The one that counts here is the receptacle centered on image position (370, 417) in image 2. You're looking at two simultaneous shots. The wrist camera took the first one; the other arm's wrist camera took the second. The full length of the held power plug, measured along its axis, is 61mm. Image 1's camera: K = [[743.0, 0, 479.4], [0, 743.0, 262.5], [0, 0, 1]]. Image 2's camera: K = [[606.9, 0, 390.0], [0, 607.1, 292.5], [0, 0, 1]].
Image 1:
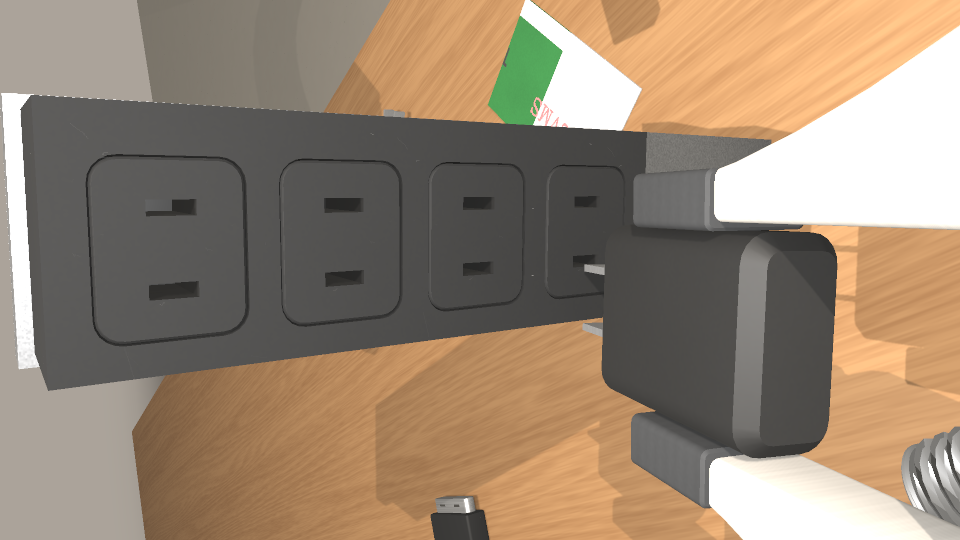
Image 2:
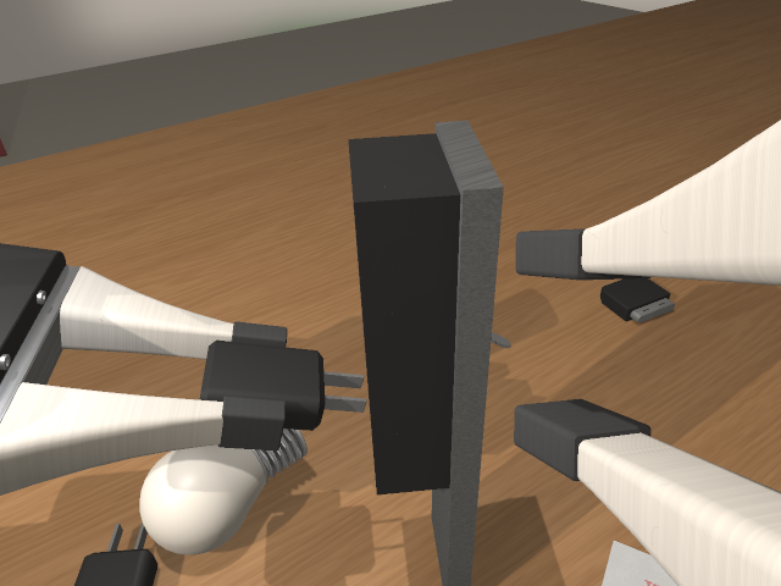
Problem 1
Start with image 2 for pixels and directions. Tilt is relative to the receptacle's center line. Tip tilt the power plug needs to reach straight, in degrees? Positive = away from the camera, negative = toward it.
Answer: -13°

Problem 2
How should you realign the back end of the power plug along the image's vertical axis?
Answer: Tilt it down

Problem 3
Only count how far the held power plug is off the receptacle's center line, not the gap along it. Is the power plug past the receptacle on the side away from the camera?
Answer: Yes

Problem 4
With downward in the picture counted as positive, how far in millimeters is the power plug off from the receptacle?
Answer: -9.1 mm
